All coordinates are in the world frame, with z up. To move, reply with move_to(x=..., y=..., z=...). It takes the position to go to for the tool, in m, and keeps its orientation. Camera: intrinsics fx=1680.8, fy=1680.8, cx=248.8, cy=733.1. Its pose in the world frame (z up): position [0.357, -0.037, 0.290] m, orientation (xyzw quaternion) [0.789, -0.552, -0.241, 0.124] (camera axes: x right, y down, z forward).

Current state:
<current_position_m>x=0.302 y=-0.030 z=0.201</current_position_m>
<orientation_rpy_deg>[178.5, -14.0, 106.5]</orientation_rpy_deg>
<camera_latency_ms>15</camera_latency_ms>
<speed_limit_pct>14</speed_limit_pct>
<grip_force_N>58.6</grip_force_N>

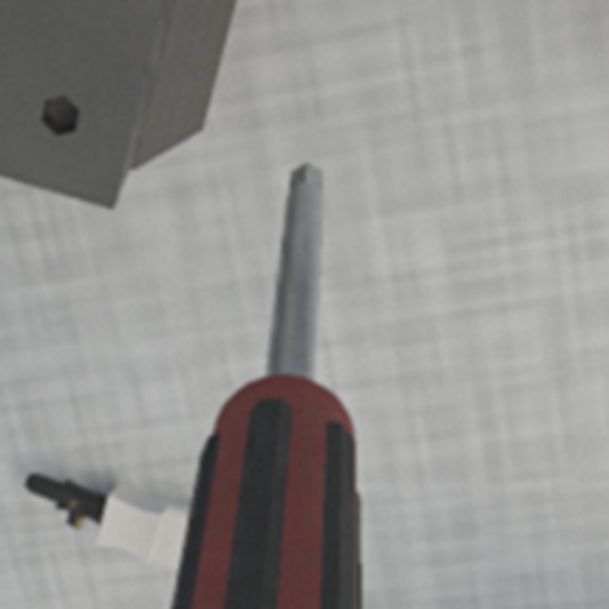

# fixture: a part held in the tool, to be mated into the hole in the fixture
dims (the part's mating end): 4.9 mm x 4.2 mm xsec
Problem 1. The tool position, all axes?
x=0.302 y=-0.030 z=0.201
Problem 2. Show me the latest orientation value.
[178.5, -14.0, 106.5]
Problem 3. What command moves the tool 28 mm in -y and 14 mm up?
move_to(x=0.302, y=-0.058, z=0.215)
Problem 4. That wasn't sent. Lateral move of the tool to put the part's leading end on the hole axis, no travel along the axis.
move_to(x=0.298, y=0.003, z=0.208)
